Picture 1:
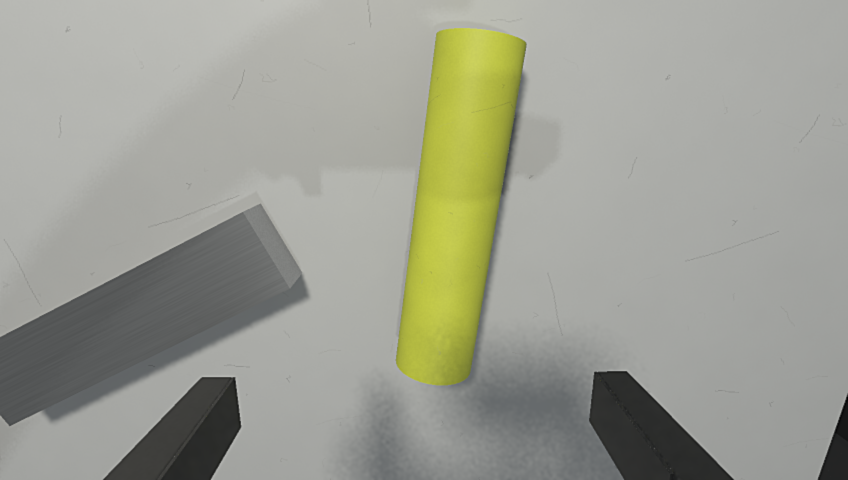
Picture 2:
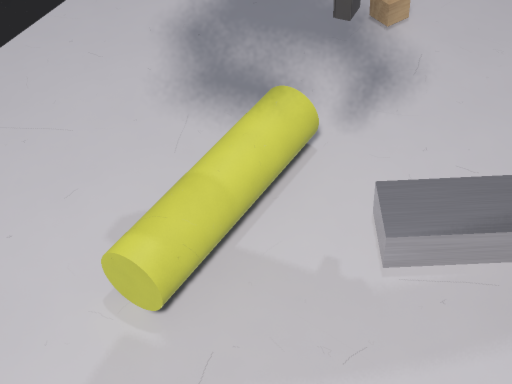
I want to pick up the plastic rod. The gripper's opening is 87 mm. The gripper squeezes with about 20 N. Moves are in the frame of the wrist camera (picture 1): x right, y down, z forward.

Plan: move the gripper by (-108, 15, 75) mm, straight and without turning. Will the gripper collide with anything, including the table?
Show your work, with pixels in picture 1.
Path of the gripper's tip: (416, 399) to (160, 369)
Height above the table: 143 mm to 72 mm
Nothing is in the way.
Answer: No

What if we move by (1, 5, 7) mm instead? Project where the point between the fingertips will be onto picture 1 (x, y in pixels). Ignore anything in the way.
(422, 409)

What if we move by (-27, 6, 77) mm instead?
(356, 347)

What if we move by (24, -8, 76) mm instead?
(477, 314)

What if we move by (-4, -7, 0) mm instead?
(401, 370)

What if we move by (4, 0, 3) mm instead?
(431, 395)

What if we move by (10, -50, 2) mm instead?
(457, 198)

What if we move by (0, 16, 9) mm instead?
(417, 446)

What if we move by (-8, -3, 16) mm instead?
(389, 368)
